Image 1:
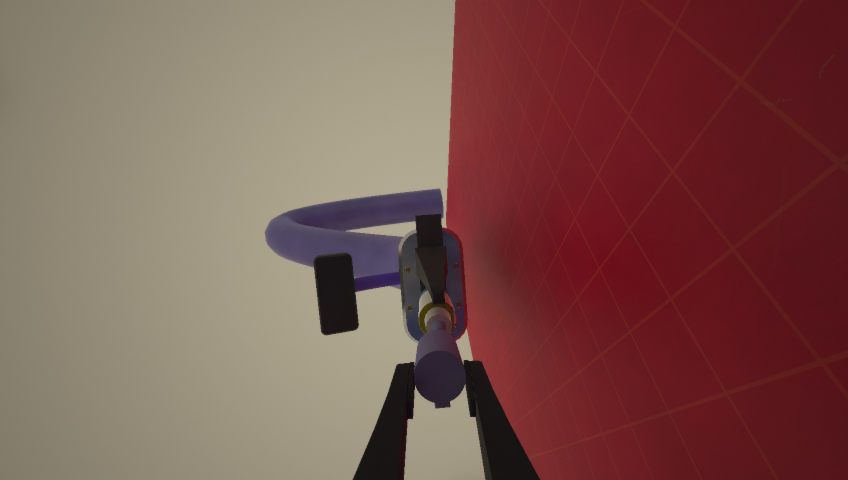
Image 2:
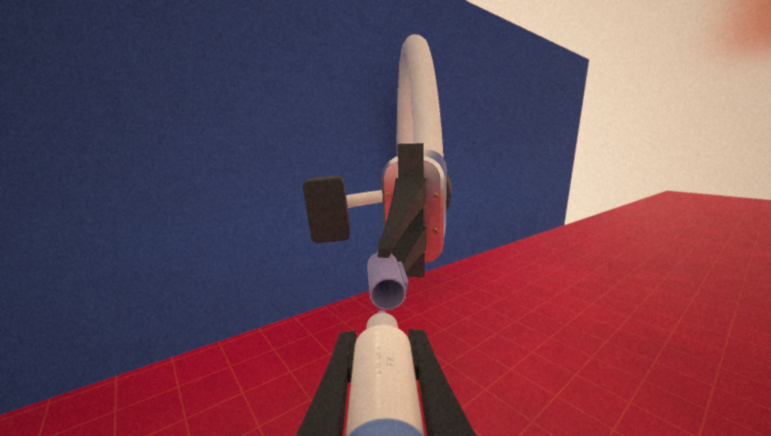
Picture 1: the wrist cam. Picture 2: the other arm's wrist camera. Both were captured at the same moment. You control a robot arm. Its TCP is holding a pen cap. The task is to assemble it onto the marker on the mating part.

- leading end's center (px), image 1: (437, 350)
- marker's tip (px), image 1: (439, 332)
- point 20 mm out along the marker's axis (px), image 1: (442, 346)
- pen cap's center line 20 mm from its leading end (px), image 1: (438, 364)
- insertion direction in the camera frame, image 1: [-0.01, -0.03, 1.00]
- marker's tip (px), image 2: (381, 314)
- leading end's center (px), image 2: (388, 294)
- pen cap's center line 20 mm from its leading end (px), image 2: (384, 276)
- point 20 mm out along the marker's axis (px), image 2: (381, 292)
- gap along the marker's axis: 1.45 cm
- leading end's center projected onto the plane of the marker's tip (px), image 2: (389, 309)
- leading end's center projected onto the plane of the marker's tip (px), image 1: (436, 339)
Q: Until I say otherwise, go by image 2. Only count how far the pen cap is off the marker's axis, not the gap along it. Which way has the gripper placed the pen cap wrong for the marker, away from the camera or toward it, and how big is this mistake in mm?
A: Toward the camera, 2.1 mm.
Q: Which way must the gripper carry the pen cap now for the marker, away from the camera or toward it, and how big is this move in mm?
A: Away from the camera, 2.1 mm.
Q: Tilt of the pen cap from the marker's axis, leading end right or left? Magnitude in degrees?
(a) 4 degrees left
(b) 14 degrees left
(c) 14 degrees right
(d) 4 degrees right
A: d
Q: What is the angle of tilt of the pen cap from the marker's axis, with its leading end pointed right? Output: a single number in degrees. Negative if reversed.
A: 4
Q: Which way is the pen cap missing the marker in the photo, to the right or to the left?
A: It's missing it to the right.
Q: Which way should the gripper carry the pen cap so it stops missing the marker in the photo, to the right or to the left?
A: It should carry it to the left.
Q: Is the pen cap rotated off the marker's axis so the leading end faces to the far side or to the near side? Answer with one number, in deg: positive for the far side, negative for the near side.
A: 1
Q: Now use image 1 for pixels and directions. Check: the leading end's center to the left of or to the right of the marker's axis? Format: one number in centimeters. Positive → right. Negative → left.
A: -0.25
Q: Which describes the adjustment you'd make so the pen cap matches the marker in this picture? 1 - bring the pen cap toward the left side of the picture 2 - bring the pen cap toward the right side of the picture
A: 2
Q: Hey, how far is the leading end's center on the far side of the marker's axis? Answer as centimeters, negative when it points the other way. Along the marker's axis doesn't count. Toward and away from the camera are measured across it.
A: 0.34
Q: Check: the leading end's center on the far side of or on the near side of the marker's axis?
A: far side
